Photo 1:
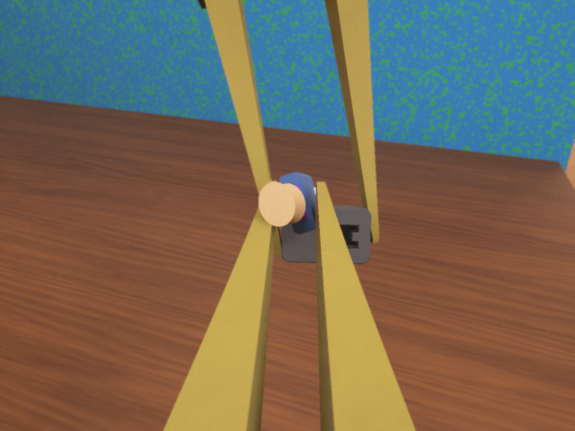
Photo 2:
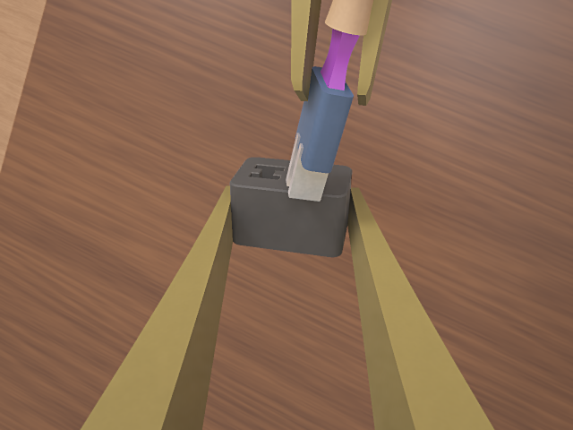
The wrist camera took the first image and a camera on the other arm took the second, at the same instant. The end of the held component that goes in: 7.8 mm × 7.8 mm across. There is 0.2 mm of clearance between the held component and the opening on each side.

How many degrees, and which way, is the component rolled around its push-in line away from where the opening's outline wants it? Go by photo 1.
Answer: 18° counterclockwise.
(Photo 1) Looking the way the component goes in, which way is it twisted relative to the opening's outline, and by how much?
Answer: Counterclockwise, 18°
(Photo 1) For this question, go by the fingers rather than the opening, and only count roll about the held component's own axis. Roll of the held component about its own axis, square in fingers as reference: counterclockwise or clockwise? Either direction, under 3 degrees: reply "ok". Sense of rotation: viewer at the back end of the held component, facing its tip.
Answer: Counterclockwise
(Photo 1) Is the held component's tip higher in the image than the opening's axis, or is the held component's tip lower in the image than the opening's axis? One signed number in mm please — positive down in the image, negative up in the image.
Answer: -12.0
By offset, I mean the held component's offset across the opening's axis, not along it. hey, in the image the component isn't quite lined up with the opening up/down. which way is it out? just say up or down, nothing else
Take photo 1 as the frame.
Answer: up
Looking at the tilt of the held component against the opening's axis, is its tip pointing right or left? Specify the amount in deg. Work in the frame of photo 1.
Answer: 12 degrees right
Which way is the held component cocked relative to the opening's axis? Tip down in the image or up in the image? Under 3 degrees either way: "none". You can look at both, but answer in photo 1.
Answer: none
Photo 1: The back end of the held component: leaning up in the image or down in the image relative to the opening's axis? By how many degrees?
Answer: 2 degrees up
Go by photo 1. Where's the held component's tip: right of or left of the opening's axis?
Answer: Left
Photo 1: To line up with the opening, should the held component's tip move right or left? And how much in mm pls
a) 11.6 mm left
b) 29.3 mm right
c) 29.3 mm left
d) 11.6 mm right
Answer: d
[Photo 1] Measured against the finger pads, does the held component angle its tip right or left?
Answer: Right
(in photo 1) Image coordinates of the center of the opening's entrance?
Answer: [346, 236]
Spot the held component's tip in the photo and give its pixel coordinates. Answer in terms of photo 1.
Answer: [313, 202]
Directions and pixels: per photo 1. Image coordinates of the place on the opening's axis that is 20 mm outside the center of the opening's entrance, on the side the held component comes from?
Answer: [353, 244]
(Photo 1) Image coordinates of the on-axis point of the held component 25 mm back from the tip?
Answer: [299, 203]
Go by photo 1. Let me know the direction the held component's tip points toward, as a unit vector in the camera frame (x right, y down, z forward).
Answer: [0.23, -0.03, 0.97]
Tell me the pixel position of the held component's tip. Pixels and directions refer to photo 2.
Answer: [302, 191]
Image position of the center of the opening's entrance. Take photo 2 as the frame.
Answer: [267, 171]
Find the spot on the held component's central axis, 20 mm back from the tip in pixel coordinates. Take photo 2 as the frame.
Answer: [322, 116]
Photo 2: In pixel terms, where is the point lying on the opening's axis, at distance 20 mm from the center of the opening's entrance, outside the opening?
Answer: [267, 99]
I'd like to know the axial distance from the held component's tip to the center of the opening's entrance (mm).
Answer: 1.1
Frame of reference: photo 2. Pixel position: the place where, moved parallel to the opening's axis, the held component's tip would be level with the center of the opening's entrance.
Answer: [302, 195]
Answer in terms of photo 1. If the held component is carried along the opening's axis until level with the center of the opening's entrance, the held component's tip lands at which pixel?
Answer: [313, 202]
